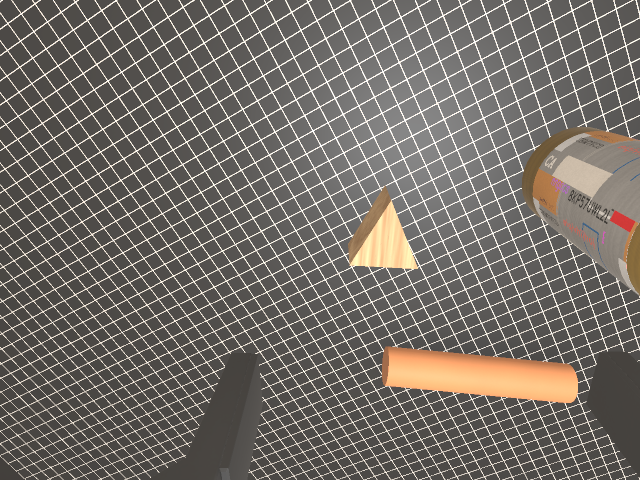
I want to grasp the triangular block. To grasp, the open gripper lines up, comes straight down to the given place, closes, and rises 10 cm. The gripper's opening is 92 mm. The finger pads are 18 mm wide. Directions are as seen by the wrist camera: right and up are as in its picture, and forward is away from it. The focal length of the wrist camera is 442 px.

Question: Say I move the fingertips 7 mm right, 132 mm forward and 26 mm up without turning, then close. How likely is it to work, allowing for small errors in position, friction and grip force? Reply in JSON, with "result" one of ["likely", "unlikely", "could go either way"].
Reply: {"result": "could go either way"}
